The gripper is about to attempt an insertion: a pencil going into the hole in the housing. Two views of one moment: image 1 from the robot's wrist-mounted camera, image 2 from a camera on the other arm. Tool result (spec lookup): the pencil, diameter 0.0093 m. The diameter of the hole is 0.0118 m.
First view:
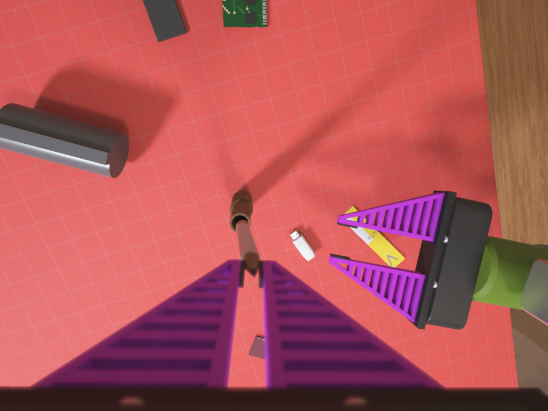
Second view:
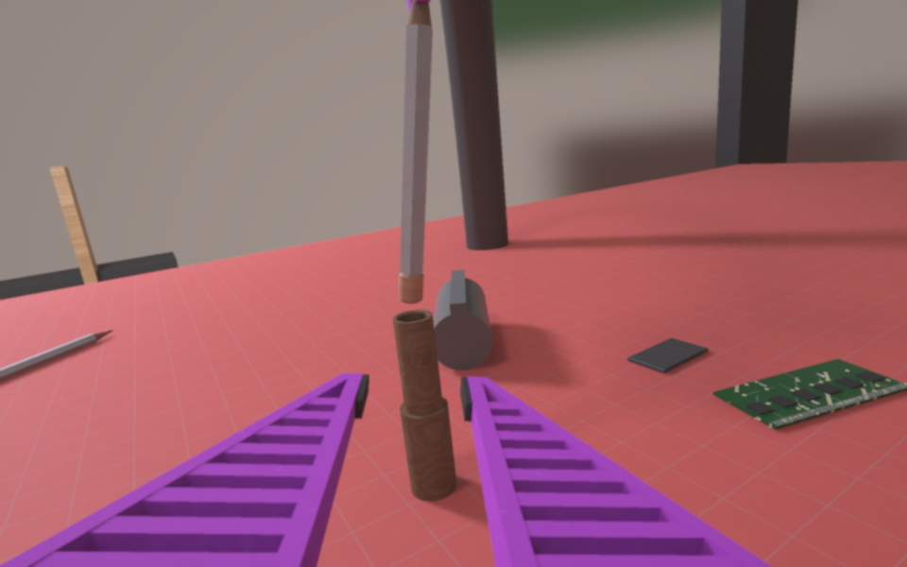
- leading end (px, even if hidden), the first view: (242, 226)
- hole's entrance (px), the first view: (240, 223)
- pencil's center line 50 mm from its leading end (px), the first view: (245, 240)
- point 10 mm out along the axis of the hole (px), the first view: (239, 227)
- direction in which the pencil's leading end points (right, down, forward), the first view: [-0.14, -0.08, 0.99]
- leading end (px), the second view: (410, 300)
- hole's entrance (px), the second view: (412, 316)
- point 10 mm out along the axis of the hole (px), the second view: (409, 291)
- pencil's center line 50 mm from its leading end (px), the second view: (415, 164)
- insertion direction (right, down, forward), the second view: [0.10, 0.96, 0.26]
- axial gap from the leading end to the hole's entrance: 7 mm
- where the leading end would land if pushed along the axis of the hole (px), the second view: (412, 317)
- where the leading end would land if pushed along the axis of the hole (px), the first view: (242, 223)

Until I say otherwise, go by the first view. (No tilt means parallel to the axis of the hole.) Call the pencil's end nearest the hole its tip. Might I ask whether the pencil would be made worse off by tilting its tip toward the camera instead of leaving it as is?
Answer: No

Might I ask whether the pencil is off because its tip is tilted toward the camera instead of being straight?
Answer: No

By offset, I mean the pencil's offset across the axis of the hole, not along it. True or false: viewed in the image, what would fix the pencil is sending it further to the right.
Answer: False

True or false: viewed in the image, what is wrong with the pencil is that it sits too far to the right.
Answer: True

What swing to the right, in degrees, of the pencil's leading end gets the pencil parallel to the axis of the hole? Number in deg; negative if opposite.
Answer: 3

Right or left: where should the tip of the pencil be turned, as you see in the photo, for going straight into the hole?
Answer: right

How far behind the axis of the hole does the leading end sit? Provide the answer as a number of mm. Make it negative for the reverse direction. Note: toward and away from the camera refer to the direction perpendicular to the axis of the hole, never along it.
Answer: 0

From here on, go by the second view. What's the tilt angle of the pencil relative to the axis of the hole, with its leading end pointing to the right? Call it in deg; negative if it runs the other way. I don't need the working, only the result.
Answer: -9
